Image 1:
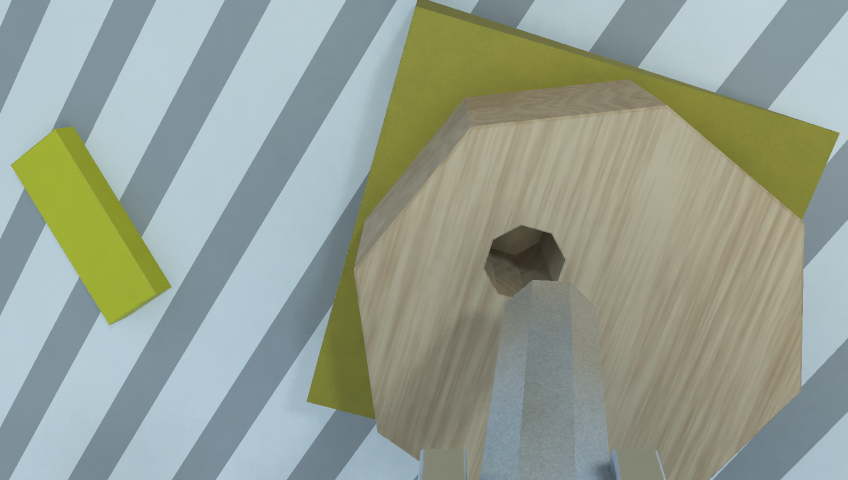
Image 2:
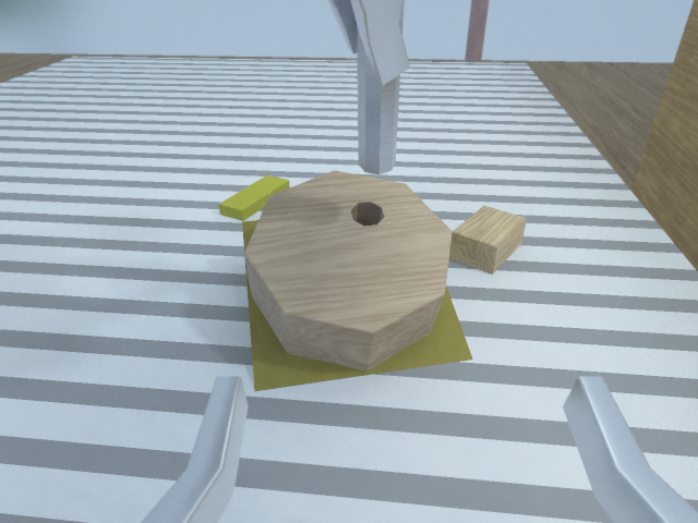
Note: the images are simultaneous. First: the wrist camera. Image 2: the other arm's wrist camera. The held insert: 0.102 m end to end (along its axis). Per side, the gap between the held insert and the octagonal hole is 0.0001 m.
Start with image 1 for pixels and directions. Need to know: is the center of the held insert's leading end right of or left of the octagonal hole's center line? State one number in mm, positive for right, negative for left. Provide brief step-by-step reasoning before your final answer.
Tip at [549, 321], octagonal hole at [524, 264]
Gap along the axis ≈ 39.7 mm
Pushed straight in, it lands at [530, 259]
Its miss has a component of 6.8 px right
Scale that way ≈ 3.95 px/mm
Offset = 6.8 / 3.95 = 1.7 mm
Answer: 1.7
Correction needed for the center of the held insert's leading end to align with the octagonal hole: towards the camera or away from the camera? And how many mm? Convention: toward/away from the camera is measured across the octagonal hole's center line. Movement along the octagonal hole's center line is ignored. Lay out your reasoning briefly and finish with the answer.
Image 1: tip at [549, 321], octagonal hole at [524, 264]
Image 2: tip at [377, 164], octagonal hole at [367, 213]
Let g be the gap along the axis, d the offset away from image 1's camera, and s the offset to the right in image 1
s ≈ 1.7 mm
In image 1 it looks 13.0 mm out along the axis: 0.35 g + 0.94 d - 0.01 s = 13.0
In image 2 it looks 27.1 mm out along the axis: 0.69 g - 0.56 d - 0.46 s = 27.1
Solving: g = 39.7 mm, d = -0.9 mm
Answer: Away, 0.9 mm
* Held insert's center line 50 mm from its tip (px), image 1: [545, 447]
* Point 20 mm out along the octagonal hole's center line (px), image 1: [533, 293]
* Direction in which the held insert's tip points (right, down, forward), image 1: [0.13, -0.33, 0.94]
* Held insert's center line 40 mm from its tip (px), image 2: [378, 96]
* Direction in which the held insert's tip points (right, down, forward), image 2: [0.02, 0.70, 0.72]
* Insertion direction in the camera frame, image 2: [-0.05, 0.61, 0.79]
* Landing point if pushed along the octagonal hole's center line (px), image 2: [370, 214]
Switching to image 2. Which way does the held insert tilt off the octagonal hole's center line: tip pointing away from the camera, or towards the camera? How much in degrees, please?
Towards, 6°
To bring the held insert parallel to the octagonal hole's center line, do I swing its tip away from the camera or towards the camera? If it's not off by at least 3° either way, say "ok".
Away
